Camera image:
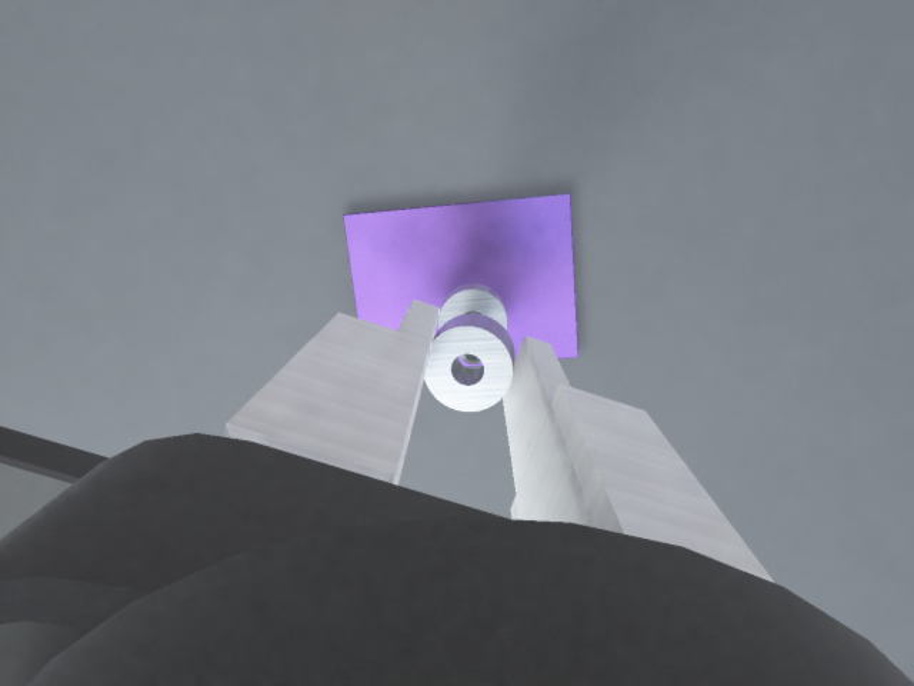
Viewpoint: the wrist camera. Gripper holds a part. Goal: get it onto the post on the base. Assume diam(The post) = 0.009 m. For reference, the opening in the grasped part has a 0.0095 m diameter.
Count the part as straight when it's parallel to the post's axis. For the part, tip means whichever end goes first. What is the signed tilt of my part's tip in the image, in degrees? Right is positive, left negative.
6°
